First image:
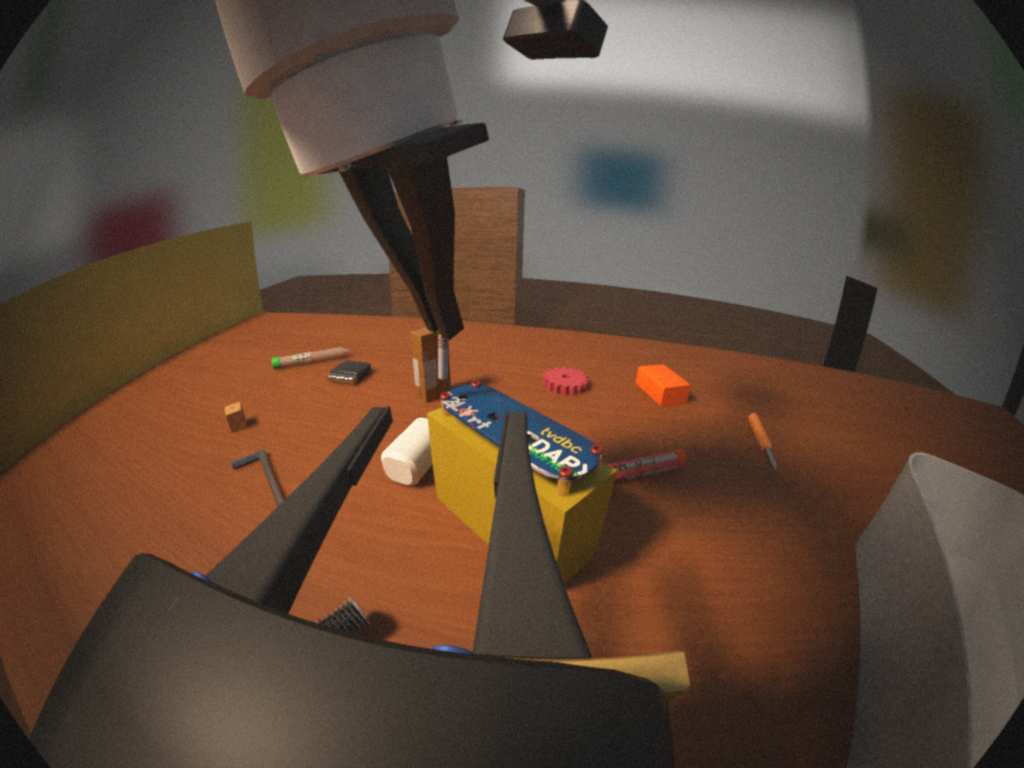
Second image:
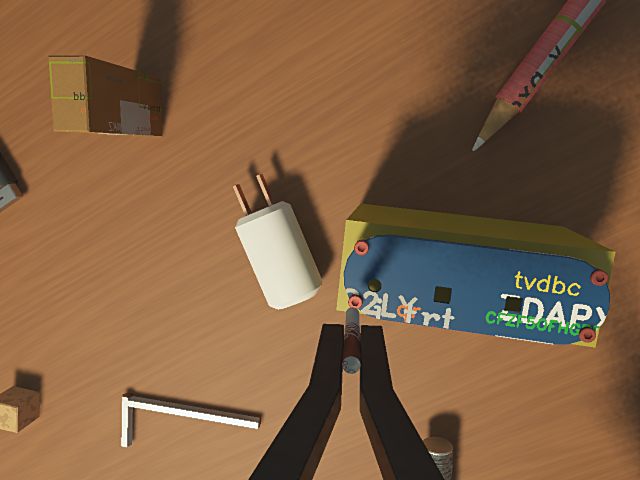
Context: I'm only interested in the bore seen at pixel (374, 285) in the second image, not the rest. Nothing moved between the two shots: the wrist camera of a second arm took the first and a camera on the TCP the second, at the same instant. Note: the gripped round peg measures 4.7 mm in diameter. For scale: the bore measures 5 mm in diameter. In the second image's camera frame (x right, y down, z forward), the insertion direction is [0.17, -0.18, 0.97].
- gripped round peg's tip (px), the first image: (443, 376)
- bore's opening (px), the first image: (463, 397)
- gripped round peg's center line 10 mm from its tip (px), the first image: (443, 358)
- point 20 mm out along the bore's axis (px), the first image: (461, 361)
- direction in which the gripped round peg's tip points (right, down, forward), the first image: [-0.10, 0.86, 0.50]
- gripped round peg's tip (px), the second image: (352, 313)
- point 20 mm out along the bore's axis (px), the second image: (370, 301)
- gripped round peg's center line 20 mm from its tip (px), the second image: (352, 334)
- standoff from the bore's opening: 11.9 mm
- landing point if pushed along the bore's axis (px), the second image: (355, 303)
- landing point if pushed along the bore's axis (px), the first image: (444, 397)
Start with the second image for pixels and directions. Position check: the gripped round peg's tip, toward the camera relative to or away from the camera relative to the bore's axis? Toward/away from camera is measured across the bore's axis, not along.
away
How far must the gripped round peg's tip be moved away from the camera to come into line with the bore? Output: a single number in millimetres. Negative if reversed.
-8.4
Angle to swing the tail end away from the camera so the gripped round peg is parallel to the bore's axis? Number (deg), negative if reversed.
2
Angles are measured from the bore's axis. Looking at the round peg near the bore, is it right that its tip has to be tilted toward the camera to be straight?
Yes
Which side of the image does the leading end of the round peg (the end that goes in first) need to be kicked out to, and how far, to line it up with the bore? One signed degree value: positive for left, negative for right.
-5°
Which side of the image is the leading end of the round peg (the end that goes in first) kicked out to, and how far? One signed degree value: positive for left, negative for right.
5°
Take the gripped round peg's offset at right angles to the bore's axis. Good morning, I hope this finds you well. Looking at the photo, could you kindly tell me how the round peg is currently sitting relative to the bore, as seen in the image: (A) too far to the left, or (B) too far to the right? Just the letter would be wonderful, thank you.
A
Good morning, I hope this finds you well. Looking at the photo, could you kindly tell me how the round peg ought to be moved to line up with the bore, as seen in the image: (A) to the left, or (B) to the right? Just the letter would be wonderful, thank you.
B
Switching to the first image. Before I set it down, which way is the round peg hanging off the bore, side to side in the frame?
Left
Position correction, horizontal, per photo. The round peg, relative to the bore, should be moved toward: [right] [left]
Right
